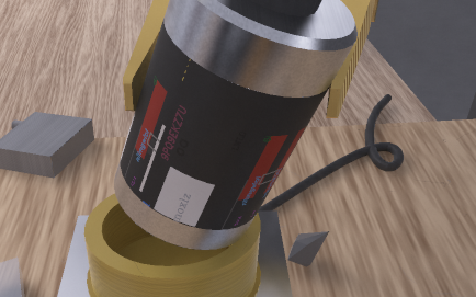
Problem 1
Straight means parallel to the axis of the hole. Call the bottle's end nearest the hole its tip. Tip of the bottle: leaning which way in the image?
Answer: Left
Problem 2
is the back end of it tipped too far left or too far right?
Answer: right
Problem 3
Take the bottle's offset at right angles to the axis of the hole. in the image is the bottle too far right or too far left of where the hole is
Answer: too far right
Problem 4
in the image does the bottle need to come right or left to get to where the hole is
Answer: left
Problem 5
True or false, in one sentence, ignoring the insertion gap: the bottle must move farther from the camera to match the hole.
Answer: True, it must move farther from the camera.
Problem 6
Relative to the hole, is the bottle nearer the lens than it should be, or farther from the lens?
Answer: Nearer
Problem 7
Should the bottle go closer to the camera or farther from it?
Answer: Farther
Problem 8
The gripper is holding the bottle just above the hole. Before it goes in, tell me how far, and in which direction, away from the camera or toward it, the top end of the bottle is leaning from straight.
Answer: 7 degrees, toward the camera
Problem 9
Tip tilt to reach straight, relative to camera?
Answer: 7° toward the camera.
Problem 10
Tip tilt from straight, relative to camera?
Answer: 7° away from the camera.
